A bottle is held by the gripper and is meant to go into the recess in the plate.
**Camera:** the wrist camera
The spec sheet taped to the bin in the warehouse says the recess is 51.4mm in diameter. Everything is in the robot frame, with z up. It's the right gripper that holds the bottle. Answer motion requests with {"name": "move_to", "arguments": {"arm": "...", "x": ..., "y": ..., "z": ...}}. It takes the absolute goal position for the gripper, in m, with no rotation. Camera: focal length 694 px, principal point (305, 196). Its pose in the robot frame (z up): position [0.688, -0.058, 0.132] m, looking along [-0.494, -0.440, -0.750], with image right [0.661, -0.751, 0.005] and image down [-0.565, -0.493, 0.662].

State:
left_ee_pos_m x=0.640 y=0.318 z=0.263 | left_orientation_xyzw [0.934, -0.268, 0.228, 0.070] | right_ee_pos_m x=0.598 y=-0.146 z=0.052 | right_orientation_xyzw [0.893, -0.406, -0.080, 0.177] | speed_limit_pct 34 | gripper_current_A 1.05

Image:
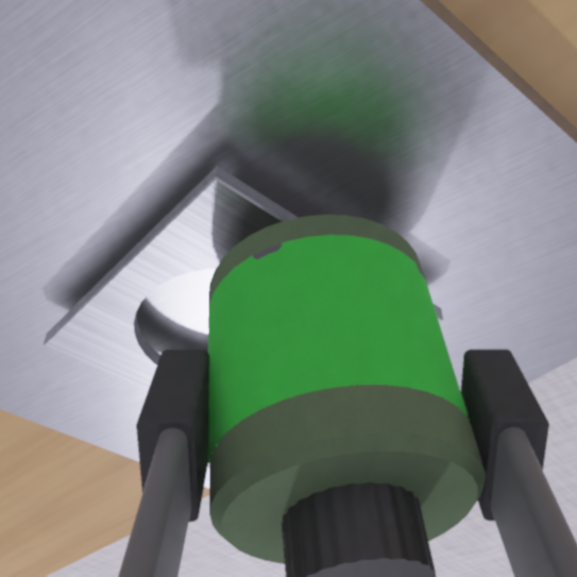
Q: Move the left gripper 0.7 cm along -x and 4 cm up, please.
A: {"name": "move_to", "arguments": {"arm": "left", "x": 0.633, "y": 0.318, "z": 0.303}}

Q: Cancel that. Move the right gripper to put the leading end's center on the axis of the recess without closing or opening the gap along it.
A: {"name": "move_to", "arguments": {"arm": "right", "x": 0.566, "y": -0.146, "z": 0.052}}
